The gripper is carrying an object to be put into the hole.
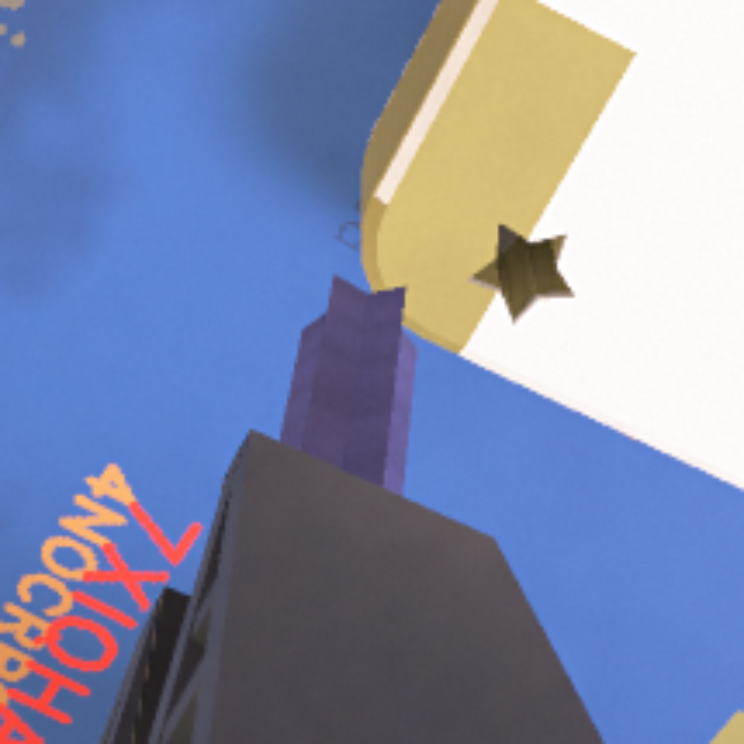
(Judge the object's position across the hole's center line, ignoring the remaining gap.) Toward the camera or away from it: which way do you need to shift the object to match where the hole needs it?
Away
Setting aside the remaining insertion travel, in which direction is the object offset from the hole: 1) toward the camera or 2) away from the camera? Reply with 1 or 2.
1
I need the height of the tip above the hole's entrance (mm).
16.4 mm
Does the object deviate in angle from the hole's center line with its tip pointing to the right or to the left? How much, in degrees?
Right, 4°
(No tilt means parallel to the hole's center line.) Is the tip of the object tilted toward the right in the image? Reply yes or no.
yes
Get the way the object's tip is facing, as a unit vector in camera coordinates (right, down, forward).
[0.05, -0.53, 0.85]
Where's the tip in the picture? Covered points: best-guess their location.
[363, 319]
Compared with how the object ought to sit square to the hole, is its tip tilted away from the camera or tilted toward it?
Toward it
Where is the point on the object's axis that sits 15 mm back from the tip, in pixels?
[347, 421]
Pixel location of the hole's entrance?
[524, 272]
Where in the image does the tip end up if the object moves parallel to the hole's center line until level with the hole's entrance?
[364, 245]
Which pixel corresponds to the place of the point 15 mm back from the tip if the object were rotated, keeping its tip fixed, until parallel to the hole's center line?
[361, 401]
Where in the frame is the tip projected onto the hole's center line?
[539, 348]
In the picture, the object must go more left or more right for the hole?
More right
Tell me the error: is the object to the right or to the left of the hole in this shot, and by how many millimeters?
To the left, 13.9 millimeters
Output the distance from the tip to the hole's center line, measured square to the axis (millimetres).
14.4 mm
